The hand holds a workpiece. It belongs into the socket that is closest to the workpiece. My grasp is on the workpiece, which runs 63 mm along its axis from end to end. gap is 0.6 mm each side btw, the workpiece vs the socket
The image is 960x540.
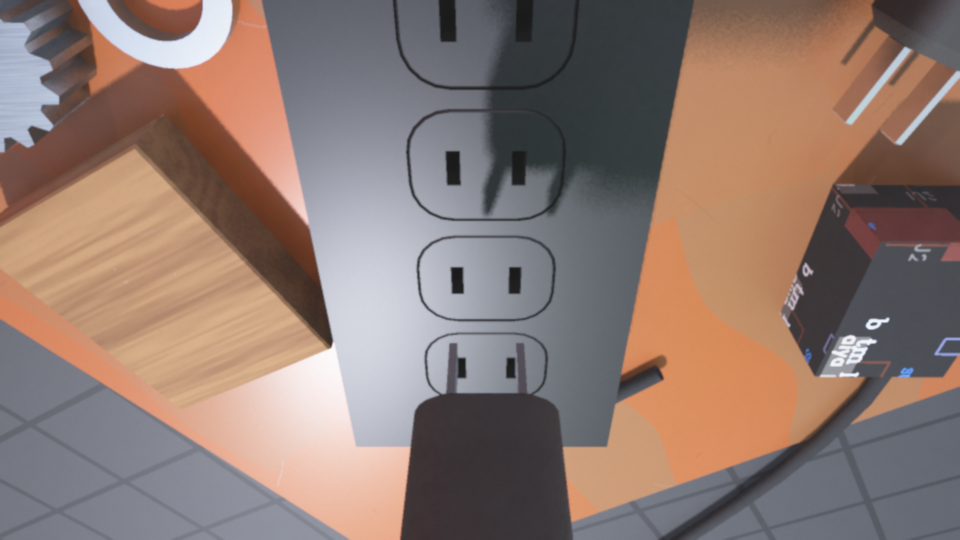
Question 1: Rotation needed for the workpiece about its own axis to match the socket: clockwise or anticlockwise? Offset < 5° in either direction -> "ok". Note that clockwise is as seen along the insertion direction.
ok
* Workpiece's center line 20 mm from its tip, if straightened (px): [486, 438]
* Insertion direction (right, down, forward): [0.00, -0.62, 0.78]
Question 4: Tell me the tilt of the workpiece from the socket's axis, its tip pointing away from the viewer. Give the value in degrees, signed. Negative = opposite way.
0.0
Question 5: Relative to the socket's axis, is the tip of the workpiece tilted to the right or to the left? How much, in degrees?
0.0°
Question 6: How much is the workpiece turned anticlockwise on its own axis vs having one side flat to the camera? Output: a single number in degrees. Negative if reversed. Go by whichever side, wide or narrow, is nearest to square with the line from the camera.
0.0
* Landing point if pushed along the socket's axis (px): [486, 280]
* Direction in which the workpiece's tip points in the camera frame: [0.00, -0.62, 0.78]
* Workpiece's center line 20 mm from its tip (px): [486, 438]
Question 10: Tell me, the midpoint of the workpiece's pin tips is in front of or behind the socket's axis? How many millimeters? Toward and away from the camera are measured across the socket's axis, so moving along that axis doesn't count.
0.1 mm behind
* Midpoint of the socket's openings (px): [486, 280]
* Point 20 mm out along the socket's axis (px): [486, 345]
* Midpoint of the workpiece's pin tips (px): [486, 353]
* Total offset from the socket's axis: 0.1 mm
